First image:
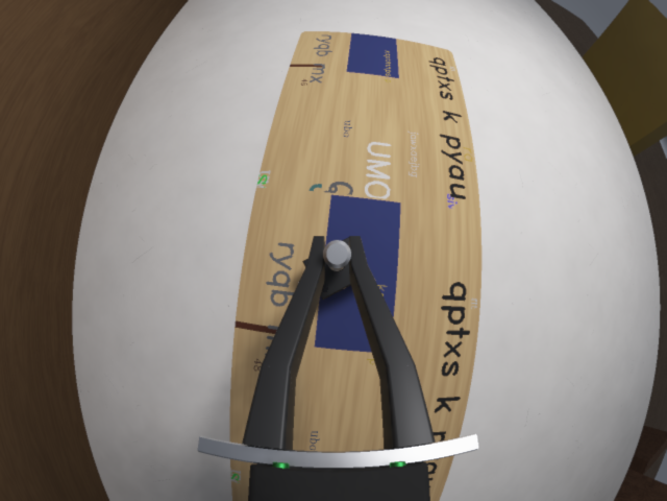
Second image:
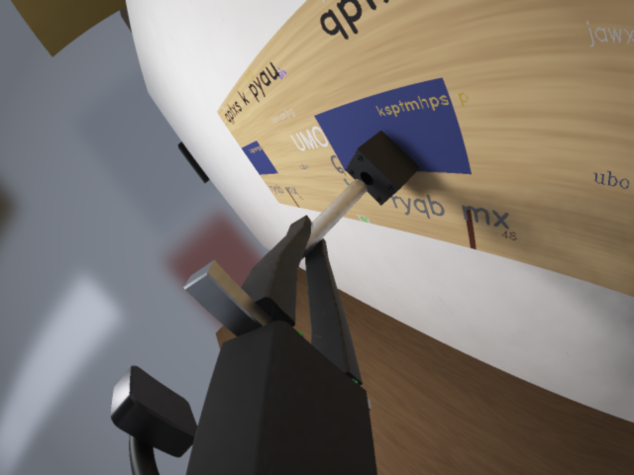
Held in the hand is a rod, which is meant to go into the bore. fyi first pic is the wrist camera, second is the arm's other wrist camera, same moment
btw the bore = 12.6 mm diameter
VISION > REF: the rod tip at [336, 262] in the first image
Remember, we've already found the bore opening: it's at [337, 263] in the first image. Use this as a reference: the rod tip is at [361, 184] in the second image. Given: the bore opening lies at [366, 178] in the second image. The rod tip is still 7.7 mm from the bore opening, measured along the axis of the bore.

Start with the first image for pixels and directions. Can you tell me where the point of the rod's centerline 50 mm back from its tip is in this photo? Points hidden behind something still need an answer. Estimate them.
[336, 257]

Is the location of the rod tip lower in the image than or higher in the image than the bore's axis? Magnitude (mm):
lower, 1 mm

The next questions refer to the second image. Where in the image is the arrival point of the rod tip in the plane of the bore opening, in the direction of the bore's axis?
[367, 179]

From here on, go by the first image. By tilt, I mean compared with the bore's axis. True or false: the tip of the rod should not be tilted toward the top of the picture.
True

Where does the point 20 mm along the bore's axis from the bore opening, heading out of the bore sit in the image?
[337, 259]

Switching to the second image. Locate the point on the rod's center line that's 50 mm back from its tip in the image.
[316, 230]

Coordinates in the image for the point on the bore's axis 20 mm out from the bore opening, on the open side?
[349, 194]

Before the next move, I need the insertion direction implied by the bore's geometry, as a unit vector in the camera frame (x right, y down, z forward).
[0.70, -0.66, 0.29]

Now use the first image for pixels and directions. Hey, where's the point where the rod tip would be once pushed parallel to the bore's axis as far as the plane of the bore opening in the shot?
[336, 264]

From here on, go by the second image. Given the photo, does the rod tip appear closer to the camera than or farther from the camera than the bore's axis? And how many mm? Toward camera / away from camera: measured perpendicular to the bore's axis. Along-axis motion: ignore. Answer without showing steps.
0 mm

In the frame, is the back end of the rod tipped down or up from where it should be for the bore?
down

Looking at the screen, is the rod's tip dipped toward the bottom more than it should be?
No
